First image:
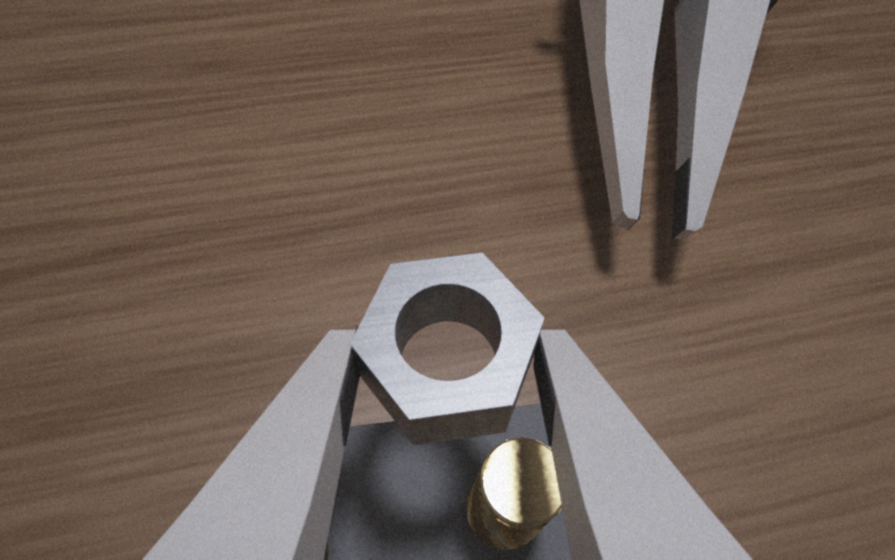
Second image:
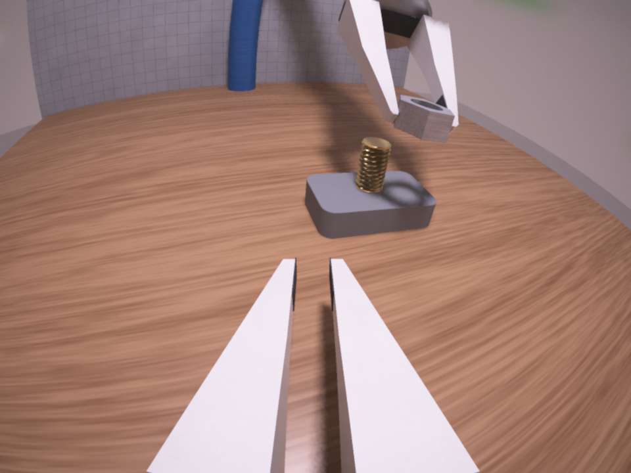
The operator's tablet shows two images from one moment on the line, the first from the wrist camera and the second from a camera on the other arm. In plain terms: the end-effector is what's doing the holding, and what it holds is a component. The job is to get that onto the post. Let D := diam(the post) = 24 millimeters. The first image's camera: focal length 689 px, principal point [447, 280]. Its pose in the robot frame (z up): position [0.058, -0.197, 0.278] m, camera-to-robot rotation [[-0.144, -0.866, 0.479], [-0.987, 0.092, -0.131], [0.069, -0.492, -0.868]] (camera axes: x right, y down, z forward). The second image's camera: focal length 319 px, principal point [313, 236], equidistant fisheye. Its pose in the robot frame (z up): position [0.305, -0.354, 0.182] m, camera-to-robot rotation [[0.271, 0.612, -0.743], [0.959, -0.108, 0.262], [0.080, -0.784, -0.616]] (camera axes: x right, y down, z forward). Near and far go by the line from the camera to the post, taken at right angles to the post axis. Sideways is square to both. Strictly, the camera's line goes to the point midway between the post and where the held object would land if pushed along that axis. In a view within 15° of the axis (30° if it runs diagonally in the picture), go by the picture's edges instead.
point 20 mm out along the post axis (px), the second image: [381, 118]
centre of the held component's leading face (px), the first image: [448, 364]
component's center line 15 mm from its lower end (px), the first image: [448, 340]
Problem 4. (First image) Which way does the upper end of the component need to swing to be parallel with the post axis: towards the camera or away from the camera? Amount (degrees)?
2 degrees away
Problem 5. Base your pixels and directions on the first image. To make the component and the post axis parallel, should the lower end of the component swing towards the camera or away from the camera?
towards
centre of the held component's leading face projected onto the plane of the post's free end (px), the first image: [443, 393]
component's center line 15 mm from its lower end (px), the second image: [424, 111]
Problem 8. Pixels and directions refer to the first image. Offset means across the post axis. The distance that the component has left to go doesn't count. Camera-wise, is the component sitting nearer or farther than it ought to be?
farther
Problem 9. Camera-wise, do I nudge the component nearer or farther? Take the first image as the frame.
nearer
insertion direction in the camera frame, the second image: [-0.08, 0.78, 0.62]
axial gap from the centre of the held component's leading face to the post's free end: 0.0205 m
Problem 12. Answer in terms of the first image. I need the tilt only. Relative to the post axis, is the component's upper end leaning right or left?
left
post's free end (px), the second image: [377, 142]
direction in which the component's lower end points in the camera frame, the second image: [-0.15, 0.79, 0.60]
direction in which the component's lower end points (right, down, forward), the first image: [0.00, 0.49, 0.87]
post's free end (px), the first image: [524, 480]
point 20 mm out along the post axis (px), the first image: [538, 460]
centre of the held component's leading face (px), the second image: [419, 130]
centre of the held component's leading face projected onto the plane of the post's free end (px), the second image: [413, 156]
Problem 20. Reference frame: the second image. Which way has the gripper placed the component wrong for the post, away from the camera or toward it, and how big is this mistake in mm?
Toward the camera, 12.2 mm.
